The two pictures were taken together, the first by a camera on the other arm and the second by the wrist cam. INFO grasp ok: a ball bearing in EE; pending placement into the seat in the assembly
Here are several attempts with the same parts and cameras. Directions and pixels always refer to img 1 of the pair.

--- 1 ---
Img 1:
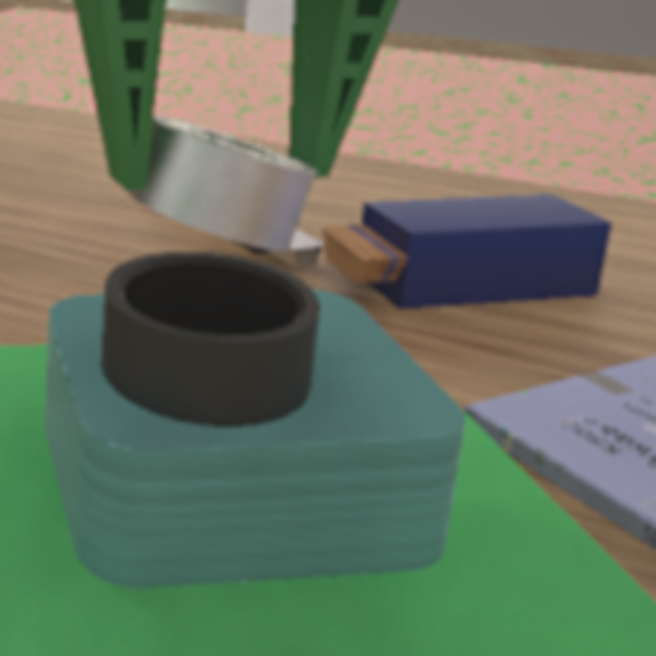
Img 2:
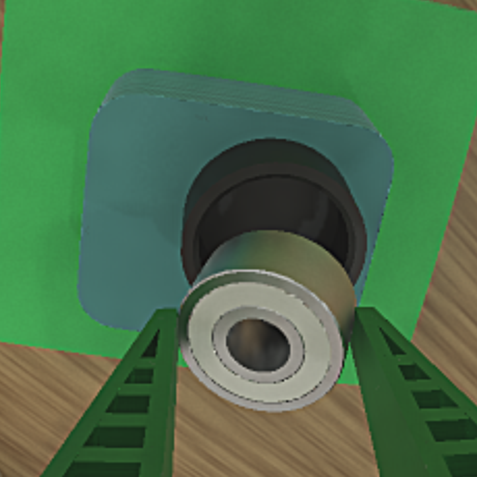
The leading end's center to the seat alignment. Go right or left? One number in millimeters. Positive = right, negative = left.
1.6

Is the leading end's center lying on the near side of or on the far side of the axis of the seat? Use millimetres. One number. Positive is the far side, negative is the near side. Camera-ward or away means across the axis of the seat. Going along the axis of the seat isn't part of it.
4.0

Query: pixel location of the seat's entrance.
(210,291)

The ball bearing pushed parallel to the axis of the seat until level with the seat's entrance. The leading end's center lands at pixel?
(201,281)

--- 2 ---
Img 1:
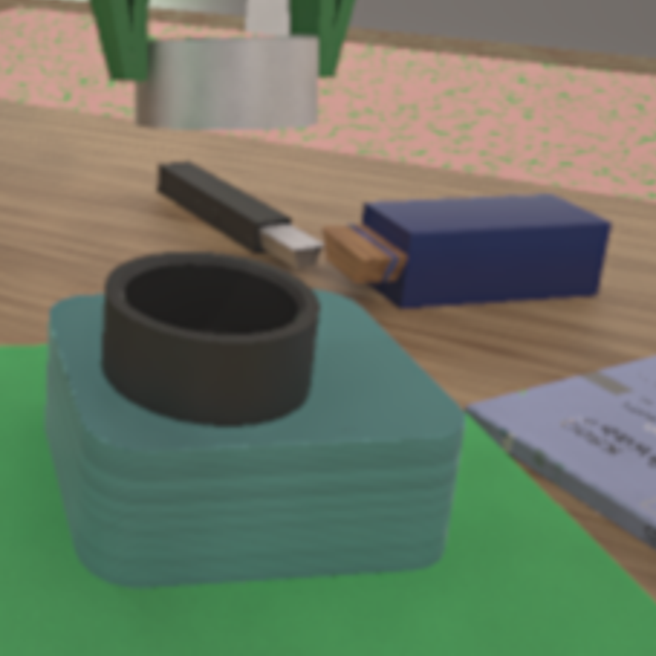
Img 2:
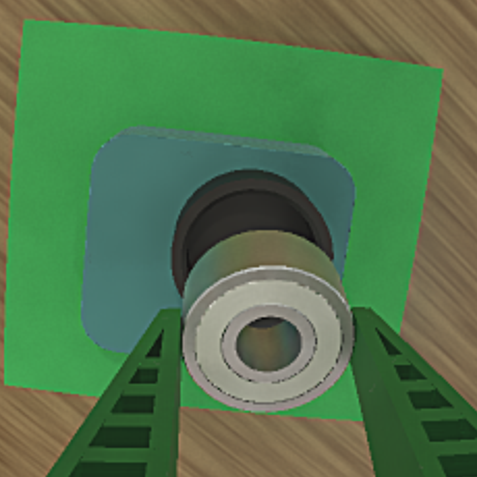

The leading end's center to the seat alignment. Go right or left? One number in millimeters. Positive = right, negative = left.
-0.1

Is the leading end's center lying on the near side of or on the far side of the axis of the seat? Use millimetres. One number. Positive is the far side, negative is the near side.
0.0

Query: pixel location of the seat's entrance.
(210,291)

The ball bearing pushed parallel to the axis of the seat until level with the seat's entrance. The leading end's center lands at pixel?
(210,291)

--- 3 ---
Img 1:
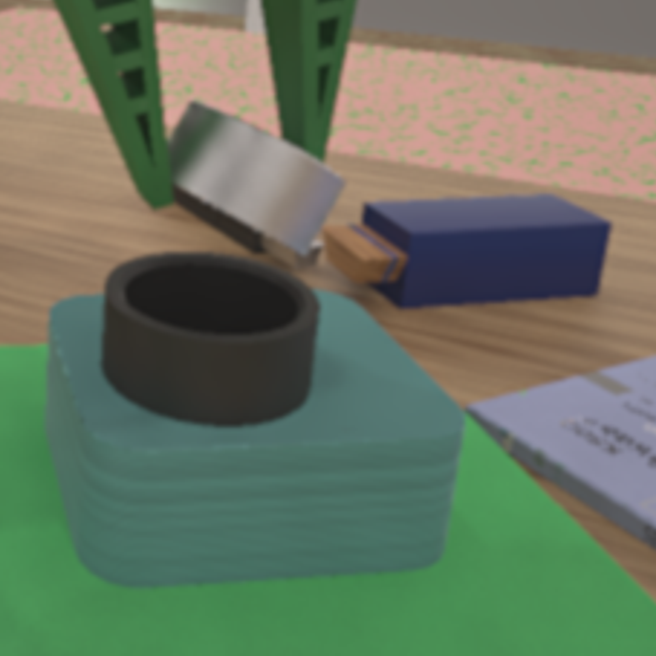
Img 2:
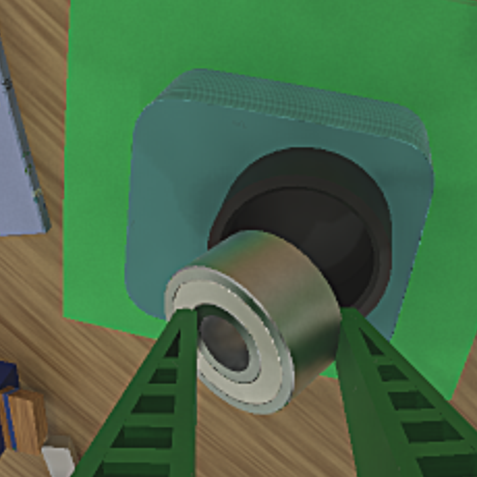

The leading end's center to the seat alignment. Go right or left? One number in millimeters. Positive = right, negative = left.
-1.5

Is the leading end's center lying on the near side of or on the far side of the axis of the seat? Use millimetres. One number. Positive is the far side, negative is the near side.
2.1

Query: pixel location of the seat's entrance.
(210,291)

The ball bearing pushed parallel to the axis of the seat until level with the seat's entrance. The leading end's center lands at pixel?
(220,287)

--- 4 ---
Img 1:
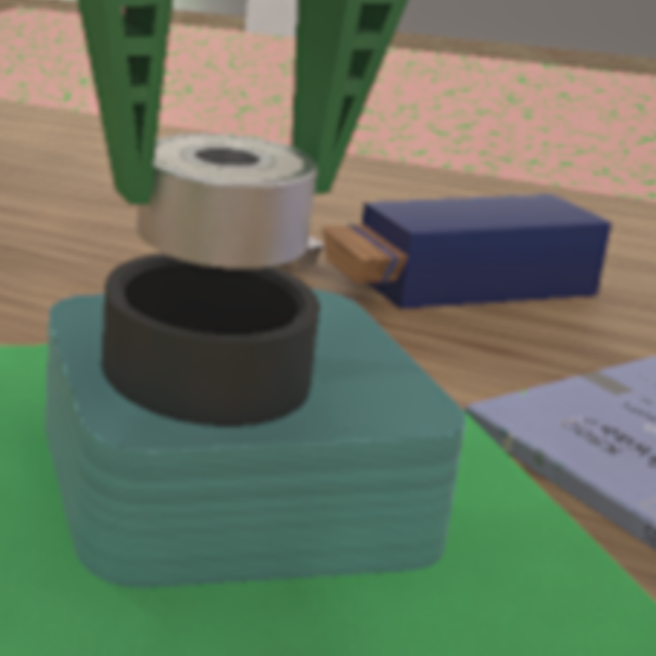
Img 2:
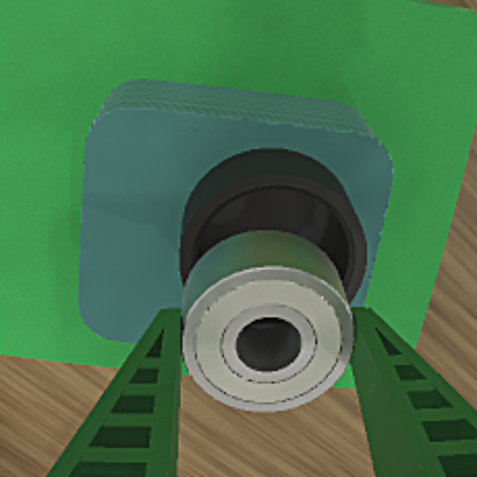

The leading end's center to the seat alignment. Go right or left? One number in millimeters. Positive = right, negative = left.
-0.9

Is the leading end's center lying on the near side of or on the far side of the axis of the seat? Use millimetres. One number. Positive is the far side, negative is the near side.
4.0

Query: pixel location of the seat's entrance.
(210,291)

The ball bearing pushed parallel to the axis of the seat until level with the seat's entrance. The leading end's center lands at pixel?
(216,282)

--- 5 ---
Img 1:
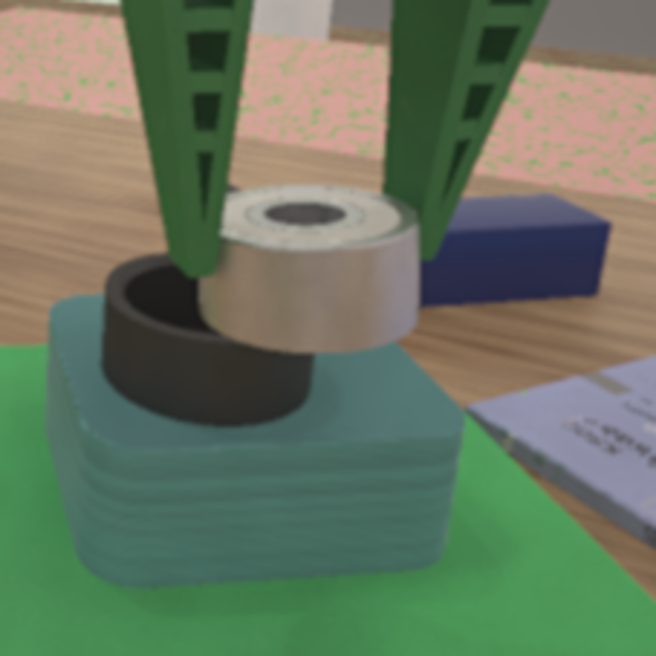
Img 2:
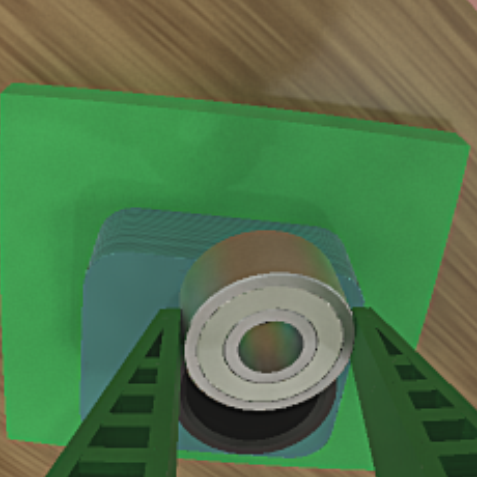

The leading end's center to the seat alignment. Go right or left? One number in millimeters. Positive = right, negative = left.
-14.2

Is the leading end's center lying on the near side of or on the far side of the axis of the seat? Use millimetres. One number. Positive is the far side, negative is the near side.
-25.5

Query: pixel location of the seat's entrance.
(210,291)

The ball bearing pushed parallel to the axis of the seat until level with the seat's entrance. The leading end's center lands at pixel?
(298,378)

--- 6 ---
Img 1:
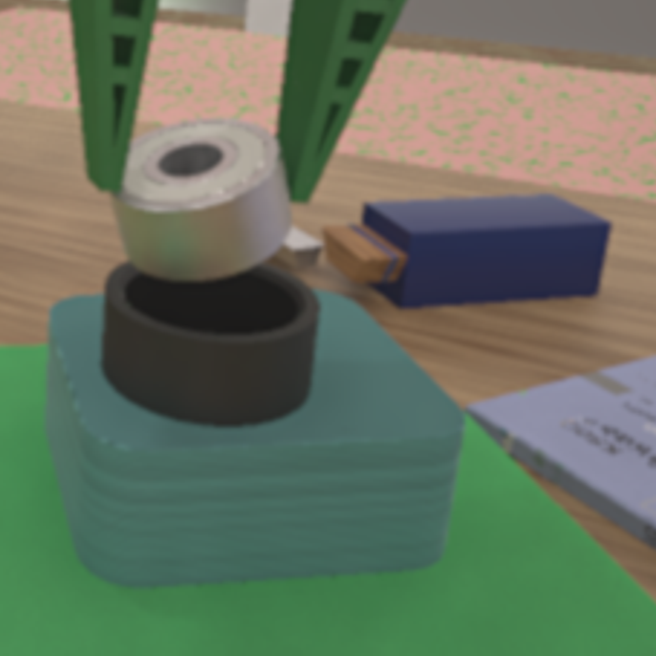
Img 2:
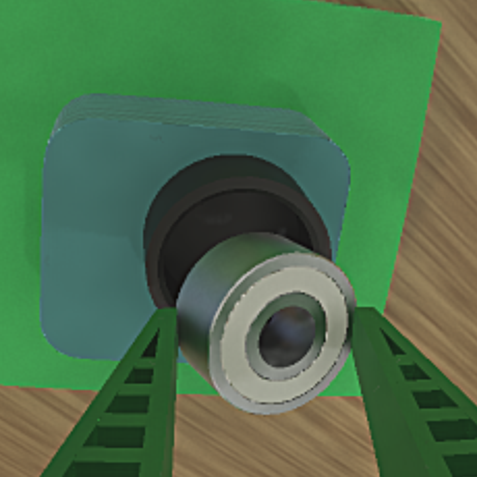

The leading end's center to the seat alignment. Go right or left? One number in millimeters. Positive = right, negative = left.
1.7

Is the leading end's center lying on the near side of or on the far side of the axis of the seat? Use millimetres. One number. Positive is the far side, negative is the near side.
3.4

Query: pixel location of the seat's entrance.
(210,291)

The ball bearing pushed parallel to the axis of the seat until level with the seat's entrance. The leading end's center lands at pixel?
(201,282)
